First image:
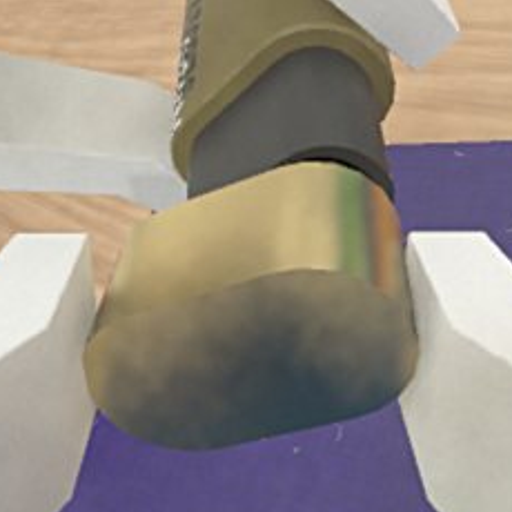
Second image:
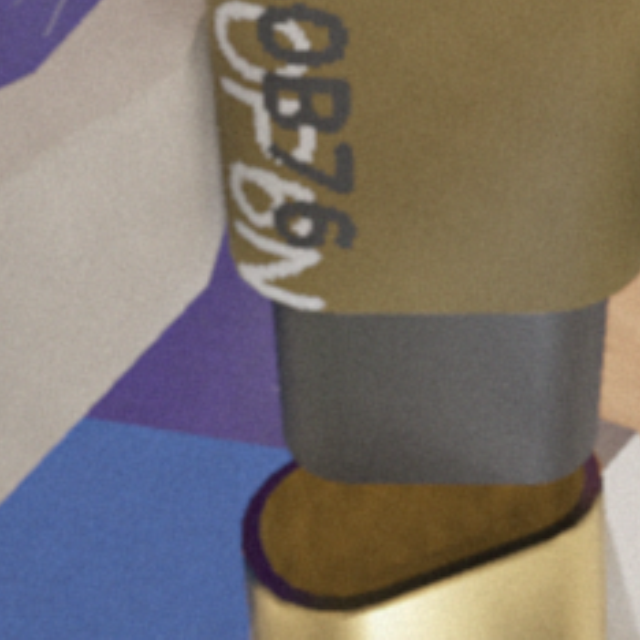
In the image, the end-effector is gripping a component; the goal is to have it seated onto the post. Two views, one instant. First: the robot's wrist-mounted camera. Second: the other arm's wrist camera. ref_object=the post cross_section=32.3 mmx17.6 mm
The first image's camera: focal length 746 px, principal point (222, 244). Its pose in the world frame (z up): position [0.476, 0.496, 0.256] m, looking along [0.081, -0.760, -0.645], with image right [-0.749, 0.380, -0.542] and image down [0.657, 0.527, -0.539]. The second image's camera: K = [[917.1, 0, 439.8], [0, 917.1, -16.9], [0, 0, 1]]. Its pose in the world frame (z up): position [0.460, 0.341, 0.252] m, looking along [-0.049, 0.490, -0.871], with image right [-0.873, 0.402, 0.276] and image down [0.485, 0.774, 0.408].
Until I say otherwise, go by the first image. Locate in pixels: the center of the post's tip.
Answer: (283, 230)
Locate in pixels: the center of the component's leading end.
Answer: (255, 257)
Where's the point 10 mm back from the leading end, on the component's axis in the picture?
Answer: (249, 310)
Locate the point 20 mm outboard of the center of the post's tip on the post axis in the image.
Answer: (289, 351)
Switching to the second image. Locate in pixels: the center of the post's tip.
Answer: (440, 410)
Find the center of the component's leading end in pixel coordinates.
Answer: (426, 490)
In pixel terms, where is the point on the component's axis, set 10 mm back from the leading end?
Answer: (431, 573)
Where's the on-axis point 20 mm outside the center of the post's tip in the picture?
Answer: (440, 548)
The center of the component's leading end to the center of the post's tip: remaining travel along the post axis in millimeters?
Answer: 6.5 mm
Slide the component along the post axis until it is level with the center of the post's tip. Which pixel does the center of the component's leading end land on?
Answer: (425, 442)
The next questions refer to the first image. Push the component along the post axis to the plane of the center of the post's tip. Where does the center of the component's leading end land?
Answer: (255, 221)
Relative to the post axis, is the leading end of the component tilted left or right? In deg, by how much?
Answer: 4.6 deg right
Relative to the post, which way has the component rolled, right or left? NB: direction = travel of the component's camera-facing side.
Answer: Right
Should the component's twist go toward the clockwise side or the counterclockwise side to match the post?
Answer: counterclockwise
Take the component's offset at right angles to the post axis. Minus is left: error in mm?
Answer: -3.8 mm
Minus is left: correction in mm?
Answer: 3.8 mm
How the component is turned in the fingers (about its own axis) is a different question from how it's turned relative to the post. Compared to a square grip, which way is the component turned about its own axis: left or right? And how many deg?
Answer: 25.3 deg left
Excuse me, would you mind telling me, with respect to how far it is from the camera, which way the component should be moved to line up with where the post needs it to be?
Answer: Farther from the camera
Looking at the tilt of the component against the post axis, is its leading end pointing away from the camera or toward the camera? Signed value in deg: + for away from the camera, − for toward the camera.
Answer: 8.9
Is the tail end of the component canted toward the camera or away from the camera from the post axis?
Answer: Toward
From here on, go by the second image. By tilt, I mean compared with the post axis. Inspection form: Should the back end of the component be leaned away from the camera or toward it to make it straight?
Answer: The back end should be leaned 9.6° away from the camera.
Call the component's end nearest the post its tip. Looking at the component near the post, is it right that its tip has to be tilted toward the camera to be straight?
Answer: Yes
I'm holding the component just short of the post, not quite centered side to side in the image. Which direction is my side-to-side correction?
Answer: Rightward.
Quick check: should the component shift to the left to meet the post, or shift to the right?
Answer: It should shift to the right.
